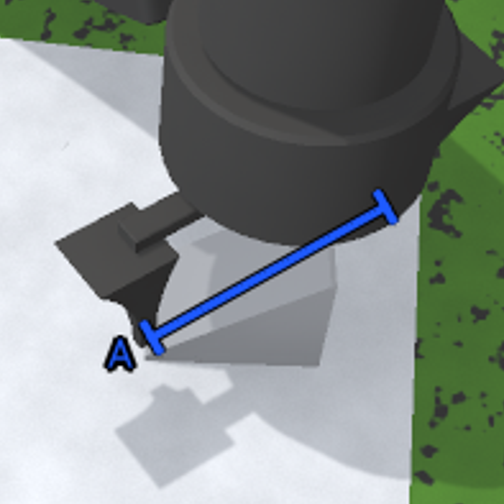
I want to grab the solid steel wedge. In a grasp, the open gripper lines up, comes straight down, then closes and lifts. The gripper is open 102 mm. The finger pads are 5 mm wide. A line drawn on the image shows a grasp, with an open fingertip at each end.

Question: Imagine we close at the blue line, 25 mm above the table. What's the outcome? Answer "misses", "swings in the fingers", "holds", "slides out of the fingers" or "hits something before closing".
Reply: slides out of the fingers
